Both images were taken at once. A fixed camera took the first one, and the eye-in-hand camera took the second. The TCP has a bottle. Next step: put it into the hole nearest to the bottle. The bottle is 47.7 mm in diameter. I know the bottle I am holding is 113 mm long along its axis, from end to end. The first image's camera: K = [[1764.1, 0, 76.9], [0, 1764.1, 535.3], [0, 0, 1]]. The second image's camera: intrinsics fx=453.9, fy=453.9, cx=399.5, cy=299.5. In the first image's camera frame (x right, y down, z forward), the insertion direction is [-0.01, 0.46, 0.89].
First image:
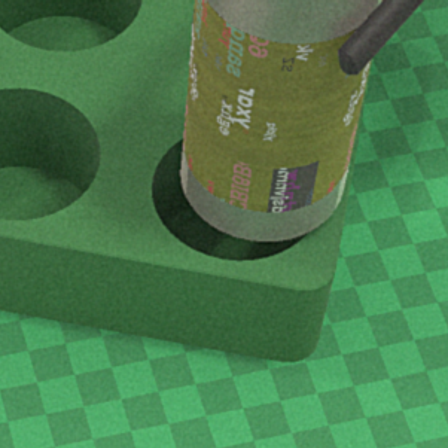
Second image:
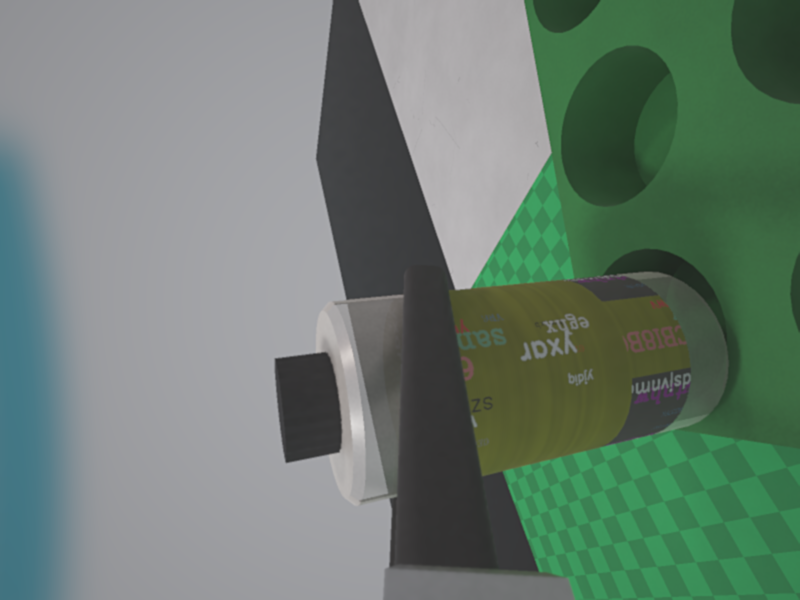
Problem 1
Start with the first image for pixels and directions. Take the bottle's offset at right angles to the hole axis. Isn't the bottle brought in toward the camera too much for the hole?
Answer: No
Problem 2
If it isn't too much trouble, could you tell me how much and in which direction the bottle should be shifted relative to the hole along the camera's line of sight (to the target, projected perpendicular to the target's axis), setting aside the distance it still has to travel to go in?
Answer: 3 mm toward the camera
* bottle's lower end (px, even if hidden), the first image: (261, 180)
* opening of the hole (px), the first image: (236, 191)
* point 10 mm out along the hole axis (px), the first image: (239, 169)
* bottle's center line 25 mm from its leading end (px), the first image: (270, 122)
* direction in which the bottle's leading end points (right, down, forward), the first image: [0.00, 0.47, 0.88]
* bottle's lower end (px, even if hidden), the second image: (655, 348)
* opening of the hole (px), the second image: (648, 326)
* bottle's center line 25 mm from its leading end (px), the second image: (590, 358)
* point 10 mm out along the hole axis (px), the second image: (624, 330)
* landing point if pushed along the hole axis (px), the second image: (662, 347)
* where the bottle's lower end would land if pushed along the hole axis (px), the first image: (261, 185)
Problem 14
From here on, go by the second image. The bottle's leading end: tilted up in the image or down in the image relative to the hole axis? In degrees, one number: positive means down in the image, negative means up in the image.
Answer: +1
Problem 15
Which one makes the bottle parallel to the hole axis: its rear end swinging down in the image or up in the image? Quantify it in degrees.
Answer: 1° down
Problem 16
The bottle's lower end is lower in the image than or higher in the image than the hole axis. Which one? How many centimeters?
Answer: 0.7 cm lower
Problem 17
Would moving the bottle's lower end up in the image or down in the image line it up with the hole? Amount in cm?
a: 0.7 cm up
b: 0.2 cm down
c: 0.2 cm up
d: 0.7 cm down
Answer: a
